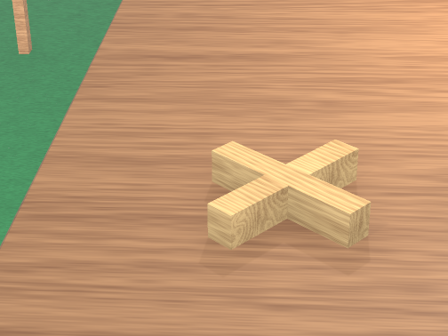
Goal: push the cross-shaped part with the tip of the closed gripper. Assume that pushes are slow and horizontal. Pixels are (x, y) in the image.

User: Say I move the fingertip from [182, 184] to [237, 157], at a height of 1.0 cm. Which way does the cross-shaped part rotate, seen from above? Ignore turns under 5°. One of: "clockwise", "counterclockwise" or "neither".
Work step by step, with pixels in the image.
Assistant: In the image, it goes mostly right.
The center of mass is at [286, 191].
The push's line passes above the center of mass.
Pushing right, above the center of mass, turns it clockwise.
Answer: clockwise
